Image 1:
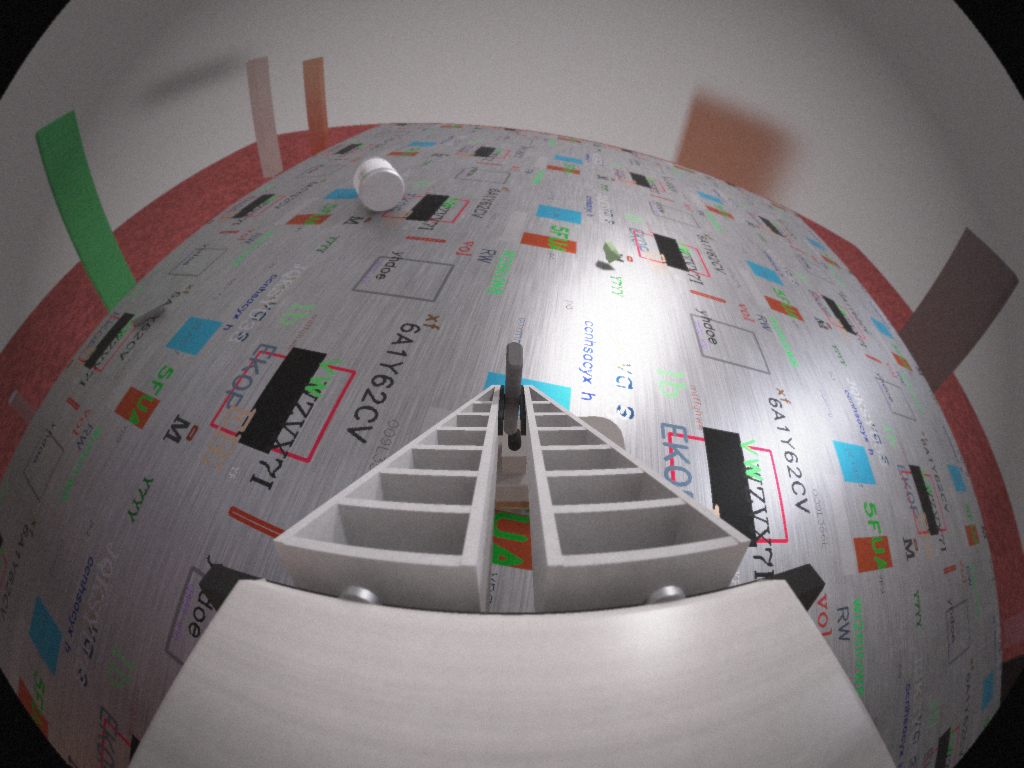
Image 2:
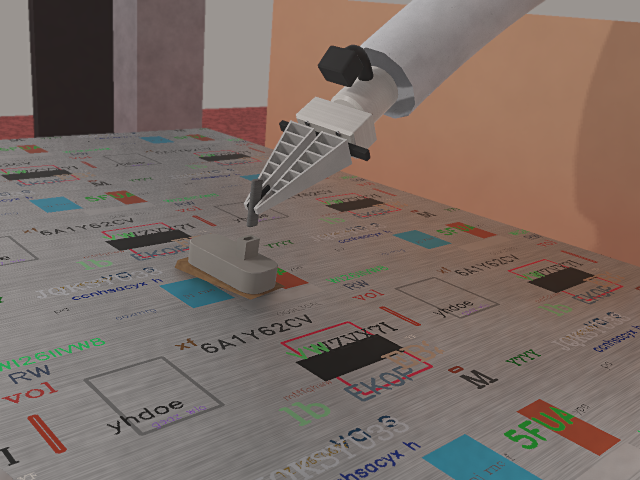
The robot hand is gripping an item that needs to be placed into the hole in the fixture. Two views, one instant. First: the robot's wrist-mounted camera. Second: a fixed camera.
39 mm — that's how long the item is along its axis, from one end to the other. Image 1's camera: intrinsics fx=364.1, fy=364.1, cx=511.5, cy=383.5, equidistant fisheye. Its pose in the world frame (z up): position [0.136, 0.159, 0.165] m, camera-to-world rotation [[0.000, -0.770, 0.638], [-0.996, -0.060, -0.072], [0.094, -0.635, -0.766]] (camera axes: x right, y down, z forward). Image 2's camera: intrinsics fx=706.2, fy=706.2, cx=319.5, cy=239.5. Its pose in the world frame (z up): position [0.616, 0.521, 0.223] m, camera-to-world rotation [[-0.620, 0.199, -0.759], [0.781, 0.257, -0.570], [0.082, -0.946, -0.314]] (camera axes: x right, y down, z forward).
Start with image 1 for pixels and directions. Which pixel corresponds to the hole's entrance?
(514, 439)
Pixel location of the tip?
(510, 423)
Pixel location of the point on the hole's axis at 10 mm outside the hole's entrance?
(514, 425)
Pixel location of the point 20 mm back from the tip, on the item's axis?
(512, 392)
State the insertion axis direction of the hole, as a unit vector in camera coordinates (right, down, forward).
[0.00, 0.64, 0.77]
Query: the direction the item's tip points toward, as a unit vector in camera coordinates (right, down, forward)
[-0.04, 0.62, 0.79]
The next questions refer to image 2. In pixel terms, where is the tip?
(251, 225)
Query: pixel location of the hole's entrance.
(248, 238)
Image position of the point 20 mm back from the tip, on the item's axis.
(254, 202)
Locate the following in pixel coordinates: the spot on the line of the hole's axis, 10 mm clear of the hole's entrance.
(250, 227)
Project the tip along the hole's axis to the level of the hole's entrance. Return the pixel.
(250, 239)
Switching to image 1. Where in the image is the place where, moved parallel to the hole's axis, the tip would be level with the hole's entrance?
(510, 439)
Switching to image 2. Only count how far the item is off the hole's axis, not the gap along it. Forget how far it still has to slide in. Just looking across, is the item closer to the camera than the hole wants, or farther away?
closer
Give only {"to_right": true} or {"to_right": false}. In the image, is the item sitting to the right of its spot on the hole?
{"to_right": true}
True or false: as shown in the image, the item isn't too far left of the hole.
True
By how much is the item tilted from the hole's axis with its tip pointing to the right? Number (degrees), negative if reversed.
1
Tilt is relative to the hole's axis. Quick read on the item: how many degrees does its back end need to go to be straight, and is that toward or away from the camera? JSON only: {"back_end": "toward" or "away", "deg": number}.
{"back_end": "toward", "deg": 3}
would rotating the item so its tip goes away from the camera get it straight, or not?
yes
